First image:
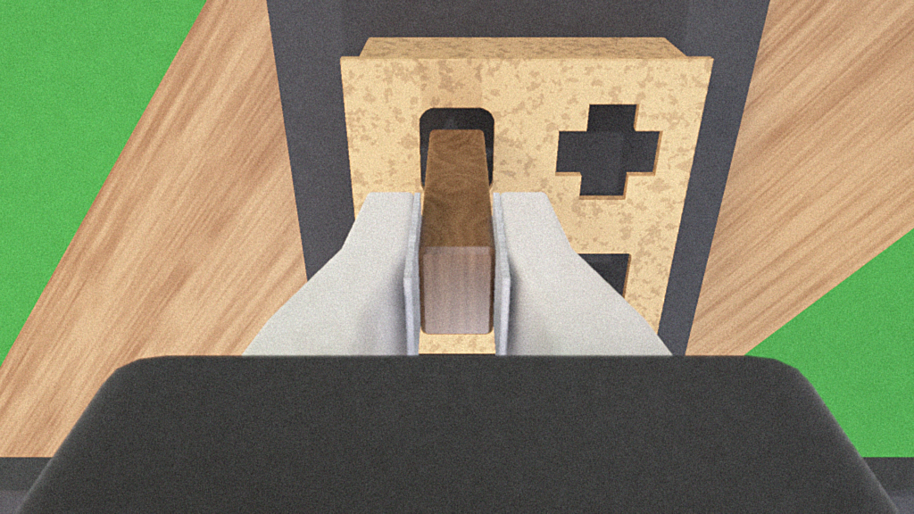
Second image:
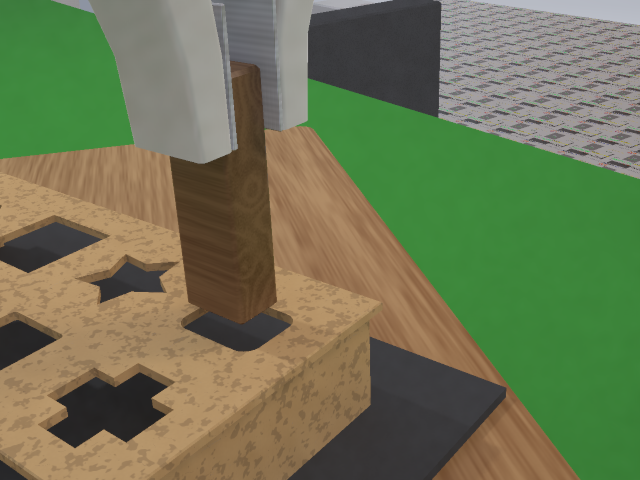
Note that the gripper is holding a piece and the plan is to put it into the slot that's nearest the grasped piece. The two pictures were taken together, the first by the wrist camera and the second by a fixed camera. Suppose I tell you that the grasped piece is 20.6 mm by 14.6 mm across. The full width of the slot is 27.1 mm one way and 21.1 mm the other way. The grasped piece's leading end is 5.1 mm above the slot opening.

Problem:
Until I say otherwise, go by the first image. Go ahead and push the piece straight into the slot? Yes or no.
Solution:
Yes. It's lined up and straight, so slide it straight in.
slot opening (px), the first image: (456, 153)
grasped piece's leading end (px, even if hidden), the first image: (456, 163)
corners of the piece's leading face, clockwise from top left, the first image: (433, 131), (480, 131), (478, 194), (434, 194)
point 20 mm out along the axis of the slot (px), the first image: (456, 183)
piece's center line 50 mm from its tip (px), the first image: (456, 257)
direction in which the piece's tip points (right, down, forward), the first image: [0.00, -0.52, 0.85]
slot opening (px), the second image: (236, 321)
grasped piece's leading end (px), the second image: (232, 304)
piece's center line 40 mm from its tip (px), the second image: (218, 163)
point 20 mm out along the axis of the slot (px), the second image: (230, 255)
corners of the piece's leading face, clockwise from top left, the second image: (191, 304), (224, 285), (274, 304), (242, 325)
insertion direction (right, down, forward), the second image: [0.04, 0.90, 0.43]
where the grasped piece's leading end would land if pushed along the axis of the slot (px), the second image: (234, 320)
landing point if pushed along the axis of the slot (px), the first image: (456, 156)
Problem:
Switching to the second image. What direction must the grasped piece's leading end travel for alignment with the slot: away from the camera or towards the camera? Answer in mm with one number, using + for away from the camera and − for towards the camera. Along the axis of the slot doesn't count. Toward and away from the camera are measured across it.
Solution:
-0.6
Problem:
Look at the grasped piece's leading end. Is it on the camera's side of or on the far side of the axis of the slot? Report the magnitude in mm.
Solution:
far side, 0.6 mm
